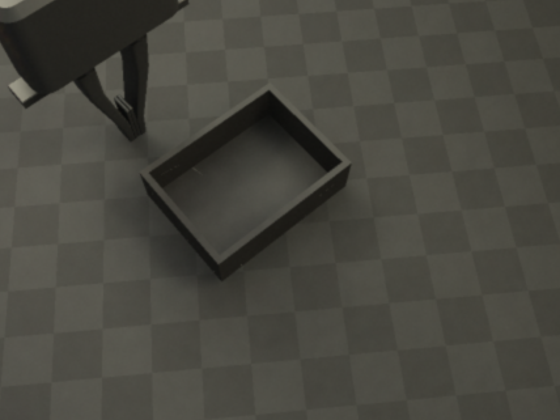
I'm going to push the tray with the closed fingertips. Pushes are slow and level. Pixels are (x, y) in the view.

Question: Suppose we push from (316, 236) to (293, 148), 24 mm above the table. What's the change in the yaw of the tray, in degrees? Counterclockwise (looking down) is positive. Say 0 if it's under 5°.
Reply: 33
